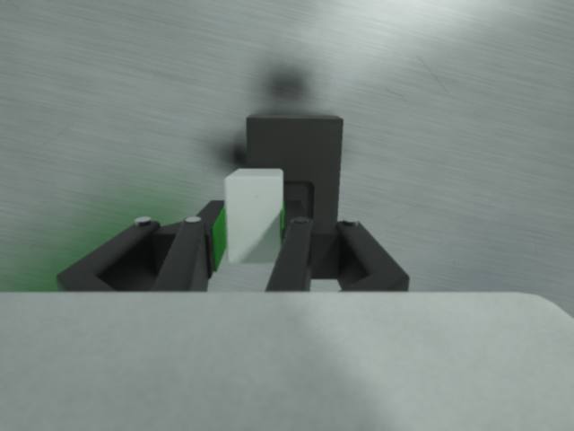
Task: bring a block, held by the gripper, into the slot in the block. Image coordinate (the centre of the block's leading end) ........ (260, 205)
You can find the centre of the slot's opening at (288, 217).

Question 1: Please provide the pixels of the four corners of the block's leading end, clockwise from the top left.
(237, 170), (281, 170), (281, 238), (239, 238)
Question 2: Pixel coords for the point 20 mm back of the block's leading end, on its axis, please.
(256, 214)
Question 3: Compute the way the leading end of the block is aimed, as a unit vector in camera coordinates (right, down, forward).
[0.00, -0.21, 0.98]
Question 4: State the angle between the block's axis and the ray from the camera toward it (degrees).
11.1
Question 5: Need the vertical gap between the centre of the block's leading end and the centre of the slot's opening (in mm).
3
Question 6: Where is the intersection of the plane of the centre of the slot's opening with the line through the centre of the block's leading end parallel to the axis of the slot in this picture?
(260, 203)
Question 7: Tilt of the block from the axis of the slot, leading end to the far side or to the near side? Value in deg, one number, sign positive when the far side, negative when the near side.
6.6
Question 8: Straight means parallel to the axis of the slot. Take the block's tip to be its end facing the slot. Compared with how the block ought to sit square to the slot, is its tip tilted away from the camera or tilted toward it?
Away from the camera
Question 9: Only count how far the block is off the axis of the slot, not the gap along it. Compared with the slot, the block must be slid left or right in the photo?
Right
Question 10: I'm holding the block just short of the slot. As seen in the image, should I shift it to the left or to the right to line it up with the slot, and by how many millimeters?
To the right, 13 mm
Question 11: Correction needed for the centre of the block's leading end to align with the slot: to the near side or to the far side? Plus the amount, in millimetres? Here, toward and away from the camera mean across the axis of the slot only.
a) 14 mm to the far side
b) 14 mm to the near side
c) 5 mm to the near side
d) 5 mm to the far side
d
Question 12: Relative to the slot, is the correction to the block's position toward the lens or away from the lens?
Away from the lens
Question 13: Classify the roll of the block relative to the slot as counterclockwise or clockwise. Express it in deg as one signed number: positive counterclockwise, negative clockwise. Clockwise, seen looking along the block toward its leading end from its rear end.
0.8
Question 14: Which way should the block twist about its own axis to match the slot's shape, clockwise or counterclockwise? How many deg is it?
0.8° clockwise
